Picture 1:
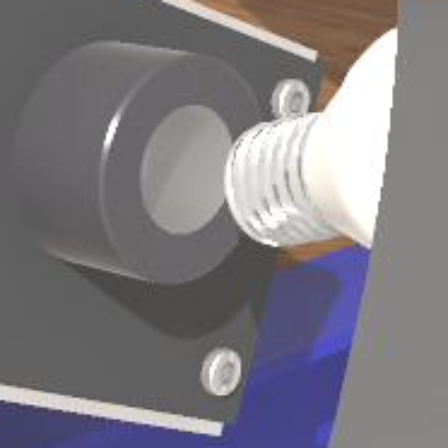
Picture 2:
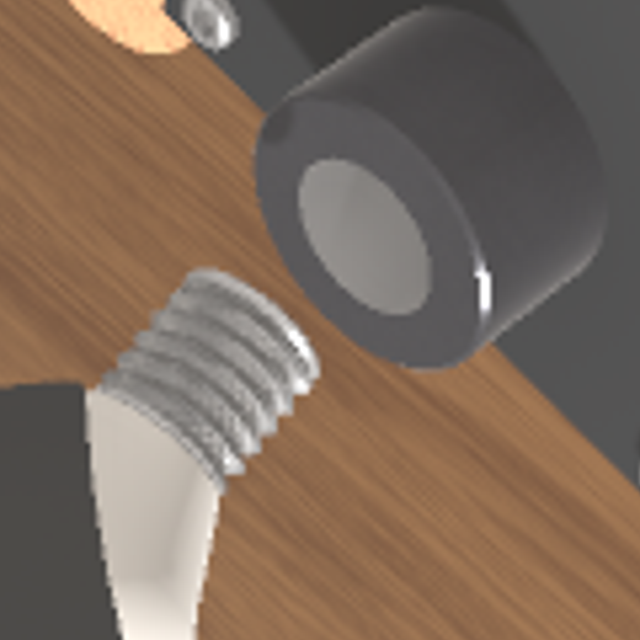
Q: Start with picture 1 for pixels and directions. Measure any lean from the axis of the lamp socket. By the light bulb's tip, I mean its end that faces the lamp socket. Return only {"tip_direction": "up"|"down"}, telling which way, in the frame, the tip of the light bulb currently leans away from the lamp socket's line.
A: {"tip_direction": "down"}
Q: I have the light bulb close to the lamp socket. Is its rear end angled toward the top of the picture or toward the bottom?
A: Top
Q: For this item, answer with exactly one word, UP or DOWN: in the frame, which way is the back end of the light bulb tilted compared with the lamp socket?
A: UP
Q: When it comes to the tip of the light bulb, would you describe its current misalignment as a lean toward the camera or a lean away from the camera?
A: Away
